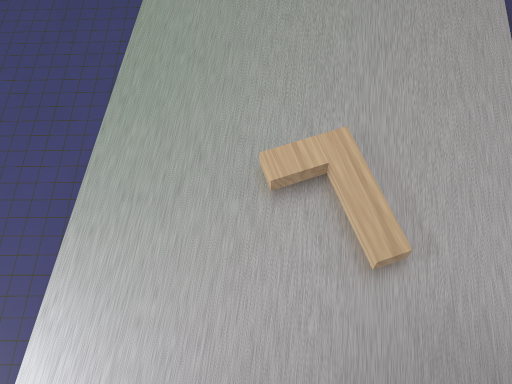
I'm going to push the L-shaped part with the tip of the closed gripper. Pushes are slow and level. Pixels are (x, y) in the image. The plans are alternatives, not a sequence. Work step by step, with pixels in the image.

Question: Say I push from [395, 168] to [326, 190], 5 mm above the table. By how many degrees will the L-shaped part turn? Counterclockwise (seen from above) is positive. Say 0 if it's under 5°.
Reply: Center of mass: [338, 184]
The line of the push goes through the center of mass.
That leaves almost no lever to turn it.
Answer: 0

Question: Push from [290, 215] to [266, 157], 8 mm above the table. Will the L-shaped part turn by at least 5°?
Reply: Center of mass: [338, 184]
Looking along the push, its line passes 39 mm left of the center of mass.
Pushing on the left turns it clockwise.
Answer: Yes
